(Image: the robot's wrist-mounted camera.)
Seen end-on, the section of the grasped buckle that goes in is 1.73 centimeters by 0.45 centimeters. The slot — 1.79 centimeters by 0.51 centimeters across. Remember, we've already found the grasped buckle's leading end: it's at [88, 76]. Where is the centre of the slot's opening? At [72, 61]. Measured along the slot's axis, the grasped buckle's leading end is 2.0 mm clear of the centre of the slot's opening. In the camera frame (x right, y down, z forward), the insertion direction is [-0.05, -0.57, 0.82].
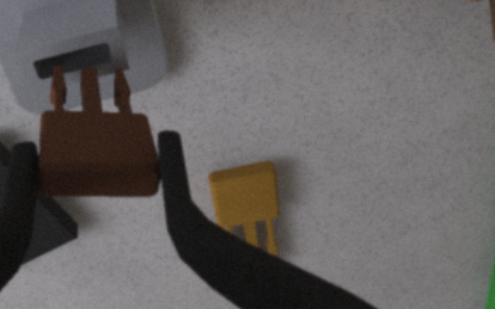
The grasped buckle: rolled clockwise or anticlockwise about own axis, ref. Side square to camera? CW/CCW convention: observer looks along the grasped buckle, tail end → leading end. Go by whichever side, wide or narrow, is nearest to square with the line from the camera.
clockwise

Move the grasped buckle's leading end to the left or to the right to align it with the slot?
left

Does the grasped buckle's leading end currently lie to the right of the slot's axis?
yes

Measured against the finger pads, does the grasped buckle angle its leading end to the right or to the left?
left

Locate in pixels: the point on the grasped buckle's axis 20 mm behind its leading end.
[93, 123]

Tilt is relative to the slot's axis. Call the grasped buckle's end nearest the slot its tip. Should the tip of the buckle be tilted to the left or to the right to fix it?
The tip should be tilted to the right.

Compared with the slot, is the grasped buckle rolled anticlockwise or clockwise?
clockwise

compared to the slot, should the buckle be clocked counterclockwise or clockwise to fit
counterclockwise

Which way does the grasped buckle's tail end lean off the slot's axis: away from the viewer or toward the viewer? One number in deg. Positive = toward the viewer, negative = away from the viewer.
1

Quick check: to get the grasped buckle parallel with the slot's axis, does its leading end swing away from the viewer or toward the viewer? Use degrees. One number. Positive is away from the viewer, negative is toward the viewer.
-1

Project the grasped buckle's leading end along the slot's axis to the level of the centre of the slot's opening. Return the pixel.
[88, 71]

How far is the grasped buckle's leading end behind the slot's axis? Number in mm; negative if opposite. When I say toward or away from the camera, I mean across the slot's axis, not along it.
2.6

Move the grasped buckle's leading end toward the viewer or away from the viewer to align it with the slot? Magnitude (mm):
2.6 mm toward

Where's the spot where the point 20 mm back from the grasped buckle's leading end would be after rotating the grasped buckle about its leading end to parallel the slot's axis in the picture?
[88, 125]

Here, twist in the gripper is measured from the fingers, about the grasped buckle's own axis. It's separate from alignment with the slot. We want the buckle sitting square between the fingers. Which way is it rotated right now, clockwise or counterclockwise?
Right now it's rotated clockwise, by 11°.

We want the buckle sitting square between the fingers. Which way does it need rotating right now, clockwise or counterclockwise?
It needs rotating counterclockwise, by 11°.

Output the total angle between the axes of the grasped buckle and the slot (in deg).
3
